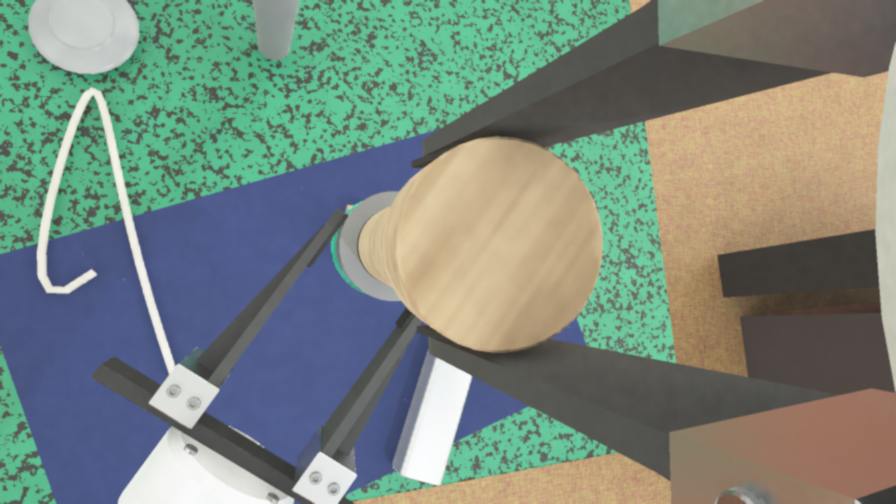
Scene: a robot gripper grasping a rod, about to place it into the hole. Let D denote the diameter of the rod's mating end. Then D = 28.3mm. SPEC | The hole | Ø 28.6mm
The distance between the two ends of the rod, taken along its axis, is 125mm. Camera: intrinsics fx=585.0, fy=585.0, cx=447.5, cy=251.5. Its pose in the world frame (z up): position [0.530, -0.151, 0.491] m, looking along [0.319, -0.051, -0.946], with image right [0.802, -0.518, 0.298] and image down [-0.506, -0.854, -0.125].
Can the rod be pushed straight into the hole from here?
Yes. It's lined up and straight, so push it straight in.
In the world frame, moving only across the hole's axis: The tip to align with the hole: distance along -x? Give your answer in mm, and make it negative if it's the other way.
0
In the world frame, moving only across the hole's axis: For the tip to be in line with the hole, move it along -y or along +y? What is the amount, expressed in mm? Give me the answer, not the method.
0 mm
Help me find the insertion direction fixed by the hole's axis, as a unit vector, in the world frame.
[0.13, 0.07, -0.99]
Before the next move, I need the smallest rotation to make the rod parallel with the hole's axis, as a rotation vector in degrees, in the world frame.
[0, 0, 0]
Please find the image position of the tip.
(397, 246)
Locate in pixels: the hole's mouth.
(395, 246)
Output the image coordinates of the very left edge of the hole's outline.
(357, 246)
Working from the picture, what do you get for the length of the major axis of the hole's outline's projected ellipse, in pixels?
76
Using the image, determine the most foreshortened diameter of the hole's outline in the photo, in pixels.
75
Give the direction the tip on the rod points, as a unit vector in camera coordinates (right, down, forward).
[-0.22, -0.01, 0.98]
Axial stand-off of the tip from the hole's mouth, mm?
Hard to tell when looking along the axis: probably 0 to 20 mm. A look from the side would help.
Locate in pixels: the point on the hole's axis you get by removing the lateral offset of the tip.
(397, 246)
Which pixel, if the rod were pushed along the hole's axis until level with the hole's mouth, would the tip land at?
(395, 246)
